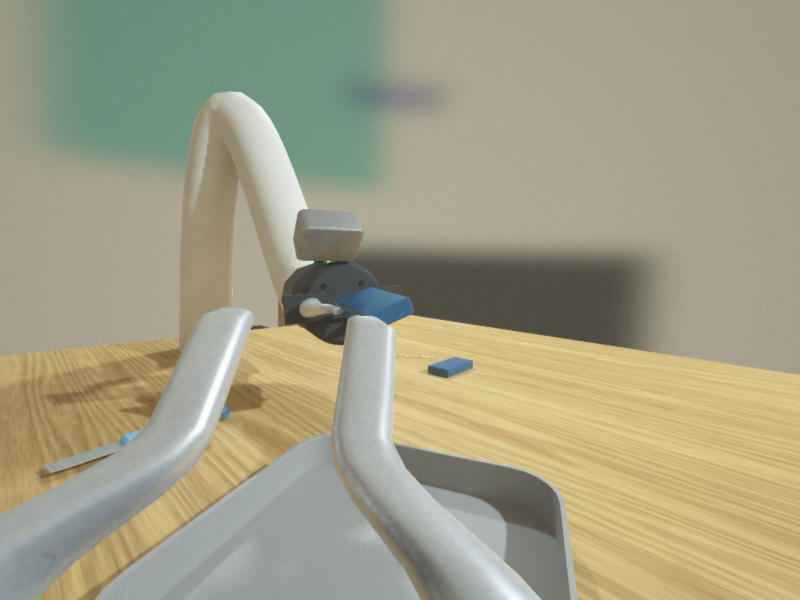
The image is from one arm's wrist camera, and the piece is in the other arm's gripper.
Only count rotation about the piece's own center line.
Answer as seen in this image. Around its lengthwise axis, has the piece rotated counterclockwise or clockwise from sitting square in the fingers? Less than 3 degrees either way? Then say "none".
counterclockwise

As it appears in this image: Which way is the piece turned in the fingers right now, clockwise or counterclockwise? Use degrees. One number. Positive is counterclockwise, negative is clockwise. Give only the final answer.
16

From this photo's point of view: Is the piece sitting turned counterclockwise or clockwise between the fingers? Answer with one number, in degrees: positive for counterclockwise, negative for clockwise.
16

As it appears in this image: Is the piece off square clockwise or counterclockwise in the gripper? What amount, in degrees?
counterclockwise, 16 degrees
